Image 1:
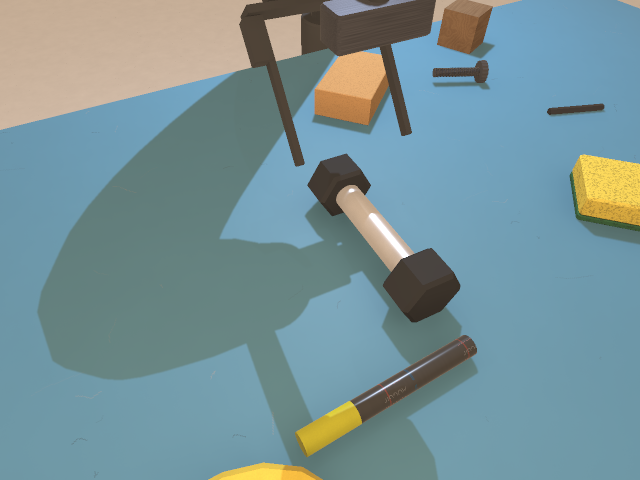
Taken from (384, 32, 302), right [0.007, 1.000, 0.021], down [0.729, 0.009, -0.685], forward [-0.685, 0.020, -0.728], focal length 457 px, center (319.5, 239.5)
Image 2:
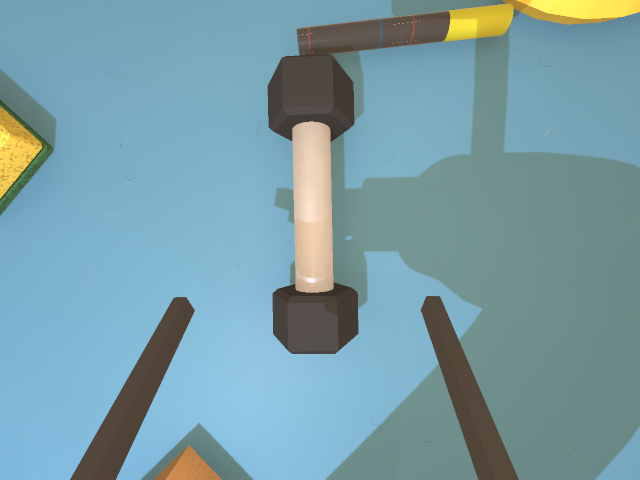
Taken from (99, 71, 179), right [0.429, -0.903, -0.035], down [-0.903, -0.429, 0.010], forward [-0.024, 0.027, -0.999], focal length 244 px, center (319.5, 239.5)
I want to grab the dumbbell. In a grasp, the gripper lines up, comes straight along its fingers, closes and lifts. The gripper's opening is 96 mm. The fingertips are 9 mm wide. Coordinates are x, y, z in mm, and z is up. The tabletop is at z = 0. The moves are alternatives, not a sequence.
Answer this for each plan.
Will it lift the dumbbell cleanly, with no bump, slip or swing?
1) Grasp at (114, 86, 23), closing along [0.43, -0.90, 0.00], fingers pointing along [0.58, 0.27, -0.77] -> Yes.
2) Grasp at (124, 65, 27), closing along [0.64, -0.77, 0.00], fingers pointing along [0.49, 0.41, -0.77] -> Yes.
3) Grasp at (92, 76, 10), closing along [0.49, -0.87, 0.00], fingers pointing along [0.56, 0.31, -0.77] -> Yes.
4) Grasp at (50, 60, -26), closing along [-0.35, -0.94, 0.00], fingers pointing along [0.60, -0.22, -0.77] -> No.
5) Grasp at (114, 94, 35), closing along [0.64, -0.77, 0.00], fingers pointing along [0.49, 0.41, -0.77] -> No.
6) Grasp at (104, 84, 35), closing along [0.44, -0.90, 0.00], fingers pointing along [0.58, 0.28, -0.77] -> No.
